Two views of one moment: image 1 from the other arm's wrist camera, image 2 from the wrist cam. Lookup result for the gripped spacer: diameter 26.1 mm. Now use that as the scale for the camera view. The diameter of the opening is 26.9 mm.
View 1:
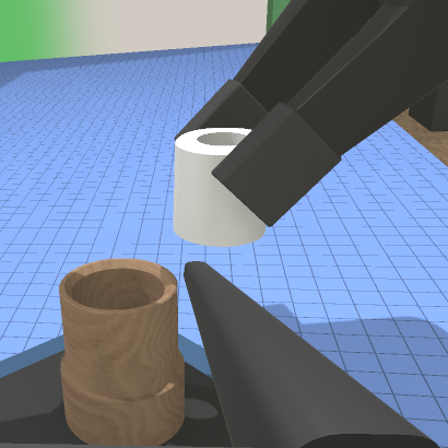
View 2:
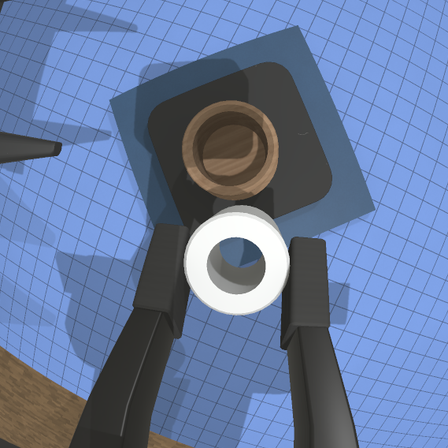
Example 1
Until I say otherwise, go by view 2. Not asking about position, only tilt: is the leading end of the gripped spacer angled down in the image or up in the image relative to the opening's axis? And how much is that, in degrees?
up, 1 degree
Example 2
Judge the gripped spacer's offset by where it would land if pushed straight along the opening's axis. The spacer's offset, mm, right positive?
4.5 mm
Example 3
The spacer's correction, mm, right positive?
-4.5 mm
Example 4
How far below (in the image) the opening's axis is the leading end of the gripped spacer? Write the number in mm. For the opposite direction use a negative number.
32.7
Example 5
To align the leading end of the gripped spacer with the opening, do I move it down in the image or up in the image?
up
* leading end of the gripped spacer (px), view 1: x=218, y=228
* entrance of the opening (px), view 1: x=117, y=282
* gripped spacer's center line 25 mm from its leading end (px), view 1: x=223, y=145
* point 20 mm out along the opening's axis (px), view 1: x=113, y=218
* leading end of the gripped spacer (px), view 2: x=241, y=246
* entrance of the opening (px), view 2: x=229, y=147
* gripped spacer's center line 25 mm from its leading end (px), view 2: x=236, y=264
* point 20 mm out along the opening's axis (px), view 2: x=224, y=138
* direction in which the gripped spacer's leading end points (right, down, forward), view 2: [-0.02, -0.05, 1.00]
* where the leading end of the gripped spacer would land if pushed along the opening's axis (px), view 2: x=242, y=241
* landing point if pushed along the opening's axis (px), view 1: x=217, y=258
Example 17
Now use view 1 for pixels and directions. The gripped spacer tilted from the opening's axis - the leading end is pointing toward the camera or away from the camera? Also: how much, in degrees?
away, 1 degree
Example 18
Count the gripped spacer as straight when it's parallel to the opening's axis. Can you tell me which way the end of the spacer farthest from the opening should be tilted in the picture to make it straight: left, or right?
Left
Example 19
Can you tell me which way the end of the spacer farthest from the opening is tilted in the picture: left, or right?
Right
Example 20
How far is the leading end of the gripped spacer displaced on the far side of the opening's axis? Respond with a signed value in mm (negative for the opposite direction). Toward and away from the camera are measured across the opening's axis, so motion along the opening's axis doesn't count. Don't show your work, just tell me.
15.5
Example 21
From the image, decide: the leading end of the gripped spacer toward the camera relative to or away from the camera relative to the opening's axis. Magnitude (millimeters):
away, 15.5 mm
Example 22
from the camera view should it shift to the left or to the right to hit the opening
to the left
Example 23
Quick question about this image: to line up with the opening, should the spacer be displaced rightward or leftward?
It should be displaced leftward.
